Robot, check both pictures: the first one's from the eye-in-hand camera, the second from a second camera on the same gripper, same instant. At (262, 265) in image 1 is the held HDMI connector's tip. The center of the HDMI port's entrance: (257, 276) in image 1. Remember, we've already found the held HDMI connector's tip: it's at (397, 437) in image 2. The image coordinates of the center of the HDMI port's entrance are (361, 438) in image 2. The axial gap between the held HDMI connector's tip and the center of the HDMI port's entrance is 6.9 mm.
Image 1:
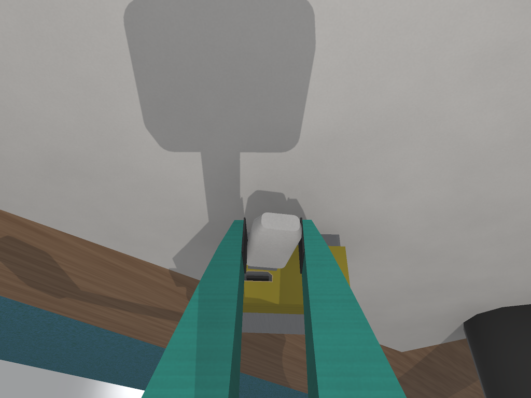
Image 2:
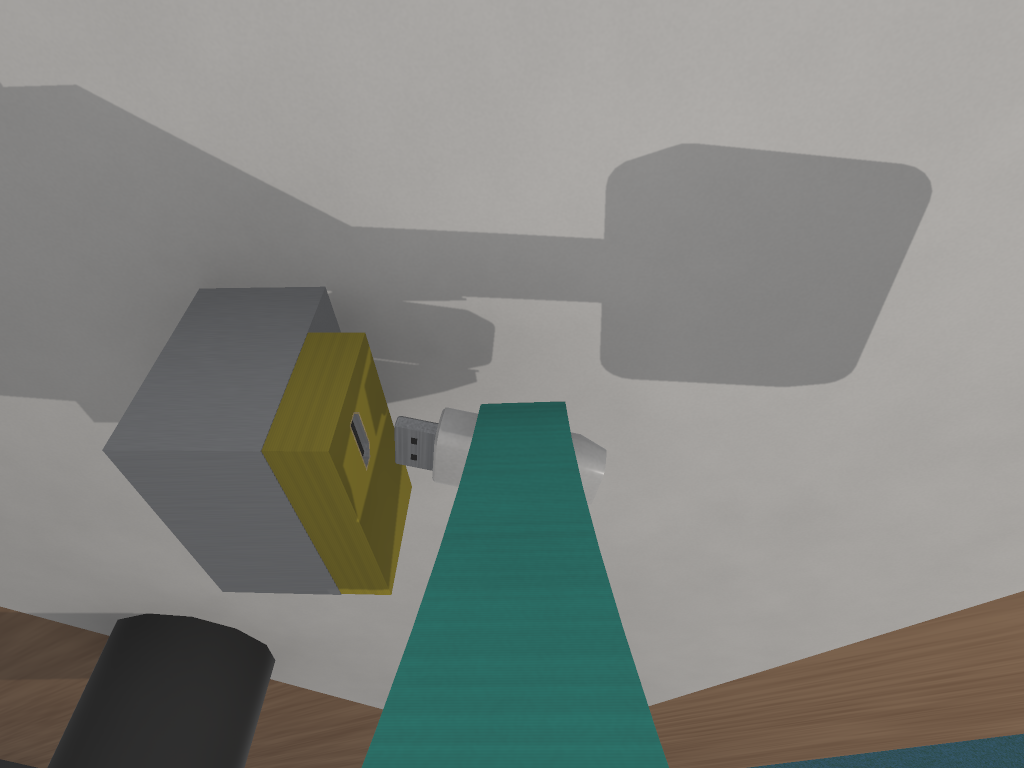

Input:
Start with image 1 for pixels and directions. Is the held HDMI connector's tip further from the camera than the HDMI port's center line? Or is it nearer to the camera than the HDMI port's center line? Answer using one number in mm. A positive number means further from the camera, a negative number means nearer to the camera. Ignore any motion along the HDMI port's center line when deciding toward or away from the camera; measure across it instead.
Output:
2

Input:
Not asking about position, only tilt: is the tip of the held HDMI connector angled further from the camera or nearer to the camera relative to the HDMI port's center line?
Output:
Further

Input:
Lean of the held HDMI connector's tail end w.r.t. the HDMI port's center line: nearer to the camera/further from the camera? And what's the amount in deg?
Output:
Nearer, 7°

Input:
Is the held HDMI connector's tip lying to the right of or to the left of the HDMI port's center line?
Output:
Right

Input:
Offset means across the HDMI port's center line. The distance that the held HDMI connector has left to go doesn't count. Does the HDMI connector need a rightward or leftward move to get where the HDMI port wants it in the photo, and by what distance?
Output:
Leftward, 3 mm

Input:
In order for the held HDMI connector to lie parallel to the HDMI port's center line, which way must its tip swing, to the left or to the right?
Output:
Right

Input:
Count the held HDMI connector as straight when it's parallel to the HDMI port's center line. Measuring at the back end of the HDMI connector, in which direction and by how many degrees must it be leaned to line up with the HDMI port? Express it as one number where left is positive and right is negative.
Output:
+10°
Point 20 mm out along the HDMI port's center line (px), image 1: (255, 256)
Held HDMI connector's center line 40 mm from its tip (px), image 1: (278, 227)
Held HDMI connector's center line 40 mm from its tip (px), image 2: (577, 473)
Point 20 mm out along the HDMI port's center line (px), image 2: (454, 438)
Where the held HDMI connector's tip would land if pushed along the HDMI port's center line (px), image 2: (366, 436)
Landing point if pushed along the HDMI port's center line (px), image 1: (262, 272)
